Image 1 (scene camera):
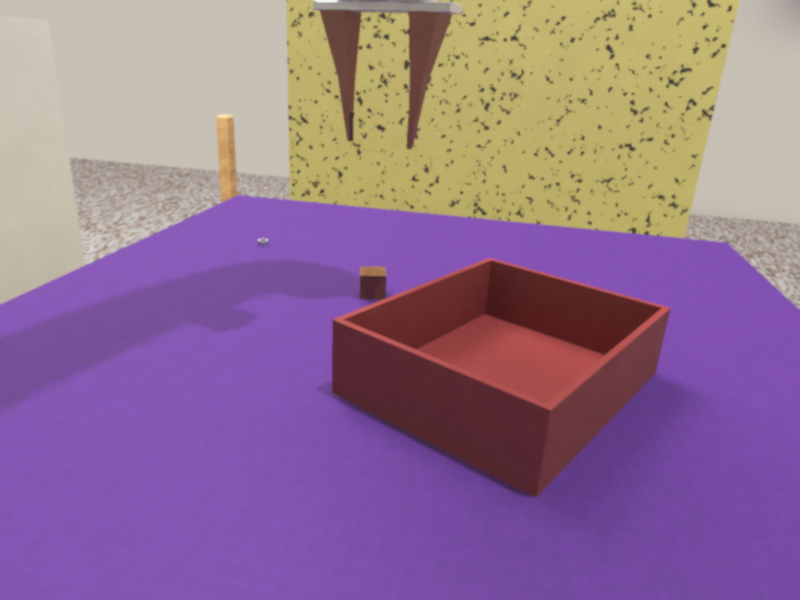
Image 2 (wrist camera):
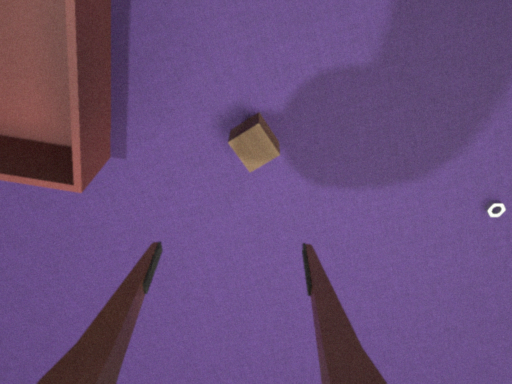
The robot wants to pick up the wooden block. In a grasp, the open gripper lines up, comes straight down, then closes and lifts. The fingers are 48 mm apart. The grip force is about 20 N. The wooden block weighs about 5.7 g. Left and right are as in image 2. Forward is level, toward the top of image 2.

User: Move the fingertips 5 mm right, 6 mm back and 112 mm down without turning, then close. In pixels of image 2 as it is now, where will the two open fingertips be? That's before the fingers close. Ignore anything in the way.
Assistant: (212, 139) and (293, 139)

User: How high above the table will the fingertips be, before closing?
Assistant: 10 mm

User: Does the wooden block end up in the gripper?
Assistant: Yes

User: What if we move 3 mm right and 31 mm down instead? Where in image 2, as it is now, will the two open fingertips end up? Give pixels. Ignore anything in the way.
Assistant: (186, 200) and (303, 201)

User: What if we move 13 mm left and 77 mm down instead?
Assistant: (170, 154) and (264, 155)
